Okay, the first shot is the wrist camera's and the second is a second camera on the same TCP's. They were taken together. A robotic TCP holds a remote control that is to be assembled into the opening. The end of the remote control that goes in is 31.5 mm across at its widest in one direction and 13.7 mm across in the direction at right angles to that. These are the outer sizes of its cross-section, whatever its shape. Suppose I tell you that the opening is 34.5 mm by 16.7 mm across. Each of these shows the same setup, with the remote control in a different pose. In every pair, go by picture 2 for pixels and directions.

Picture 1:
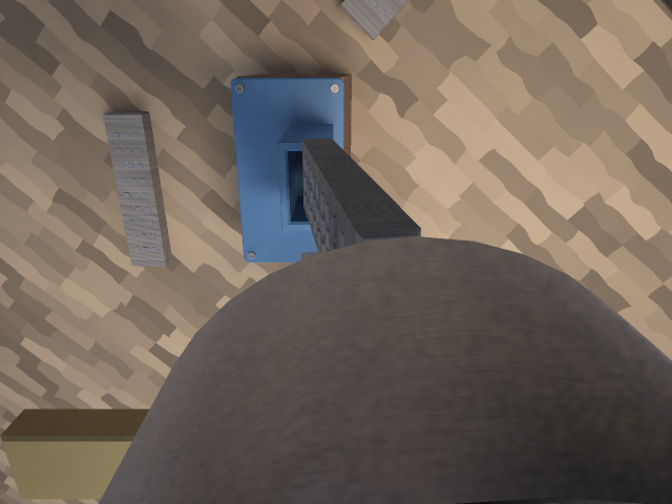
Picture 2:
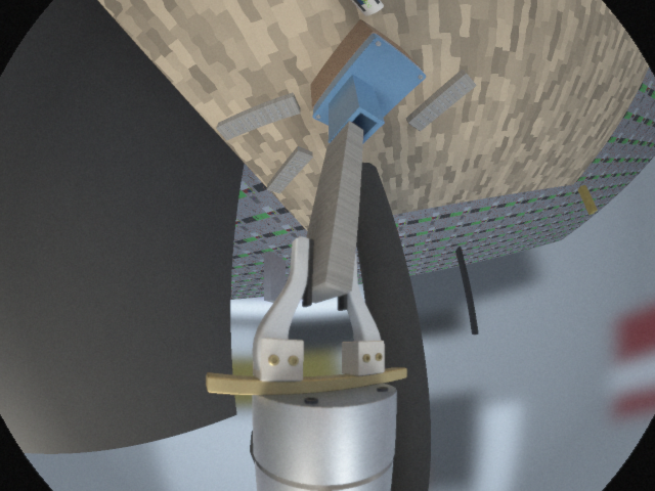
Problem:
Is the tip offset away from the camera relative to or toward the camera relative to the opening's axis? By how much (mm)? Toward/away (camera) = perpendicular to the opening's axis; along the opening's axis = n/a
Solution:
2 mm away
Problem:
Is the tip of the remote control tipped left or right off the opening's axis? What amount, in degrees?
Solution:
6.7° right
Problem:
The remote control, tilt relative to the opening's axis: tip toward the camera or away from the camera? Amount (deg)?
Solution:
5.7° away
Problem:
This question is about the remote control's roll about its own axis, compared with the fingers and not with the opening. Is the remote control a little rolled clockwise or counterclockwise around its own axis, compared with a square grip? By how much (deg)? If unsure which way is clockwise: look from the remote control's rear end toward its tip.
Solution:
0.0°
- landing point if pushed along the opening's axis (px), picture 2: x=344, y=135

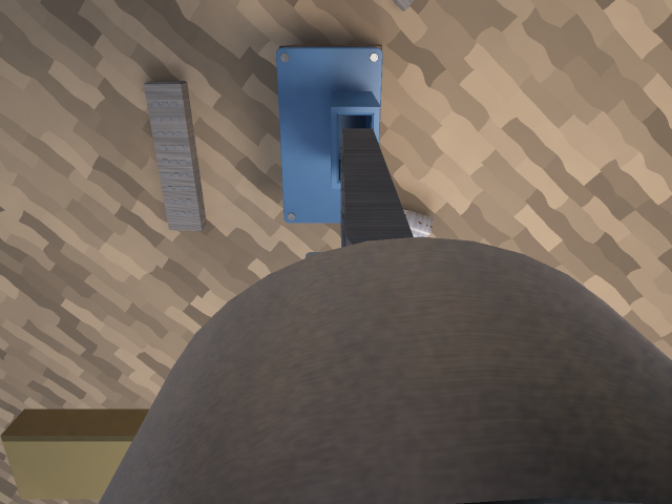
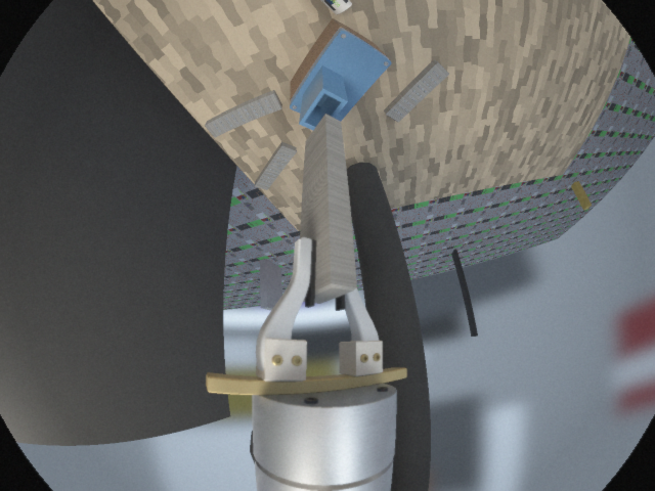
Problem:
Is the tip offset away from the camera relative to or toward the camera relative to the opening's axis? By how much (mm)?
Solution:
0 mm
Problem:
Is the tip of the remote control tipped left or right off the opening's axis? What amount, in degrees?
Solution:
0.0°
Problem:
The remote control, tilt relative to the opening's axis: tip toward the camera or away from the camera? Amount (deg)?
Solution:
0.4° toward
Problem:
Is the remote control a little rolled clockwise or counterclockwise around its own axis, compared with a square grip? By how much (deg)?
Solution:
0.0°
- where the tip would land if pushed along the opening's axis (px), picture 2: x=322, y=113

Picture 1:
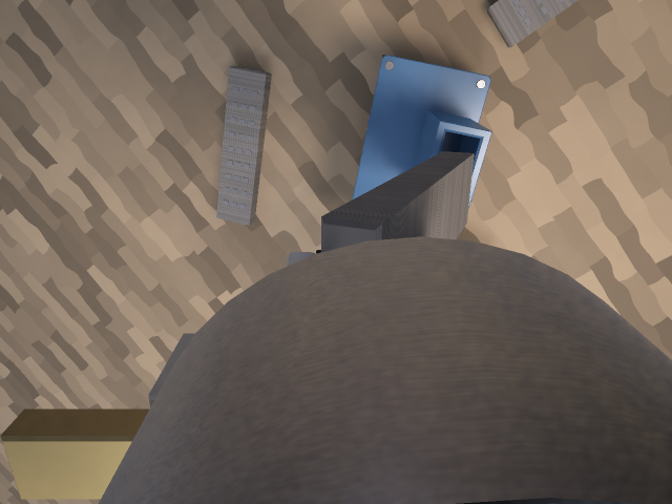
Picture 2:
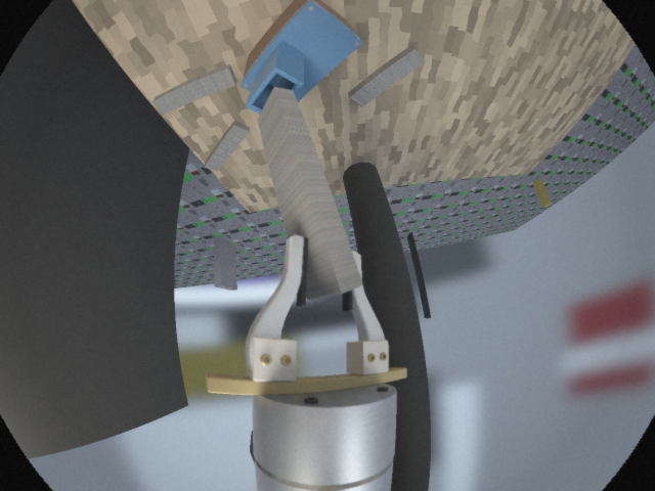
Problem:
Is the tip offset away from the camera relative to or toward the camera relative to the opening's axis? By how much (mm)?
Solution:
4 mm toward
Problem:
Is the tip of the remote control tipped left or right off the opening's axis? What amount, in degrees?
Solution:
16.4° left
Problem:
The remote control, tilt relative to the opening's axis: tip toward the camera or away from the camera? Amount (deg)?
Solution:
6.5° toward
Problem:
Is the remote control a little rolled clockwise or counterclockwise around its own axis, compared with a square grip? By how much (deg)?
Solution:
0.6° clockwise
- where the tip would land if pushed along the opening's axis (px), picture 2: x=276, y=91

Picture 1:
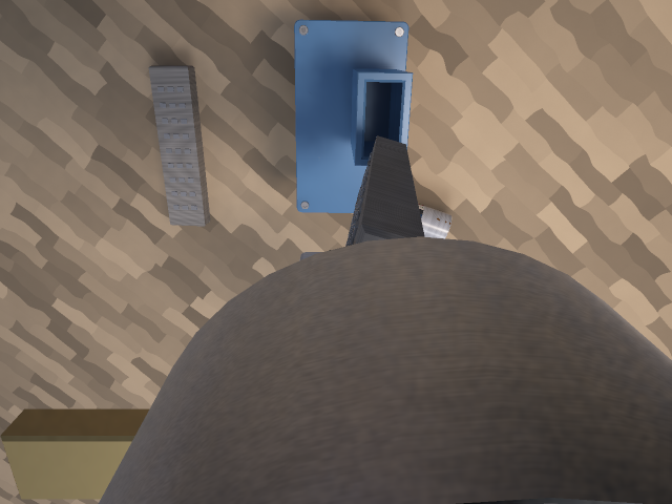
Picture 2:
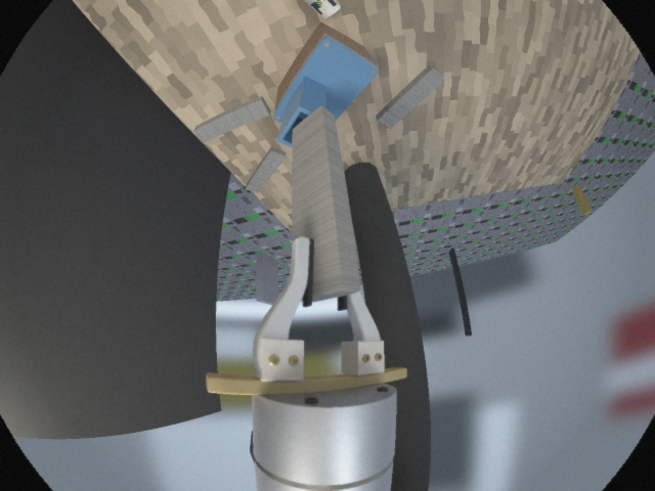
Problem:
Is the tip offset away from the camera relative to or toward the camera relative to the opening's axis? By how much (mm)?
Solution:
20 mm toward
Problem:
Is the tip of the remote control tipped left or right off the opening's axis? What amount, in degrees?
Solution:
5.3° left
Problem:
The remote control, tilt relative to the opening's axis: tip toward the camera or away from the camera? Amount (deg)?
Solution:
2.9° toward
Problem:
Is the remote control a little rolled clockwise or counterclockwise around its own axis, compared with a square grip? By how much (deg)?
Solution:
15.3° clockwise
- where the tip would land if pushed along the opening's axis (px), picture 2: x=313, y=113
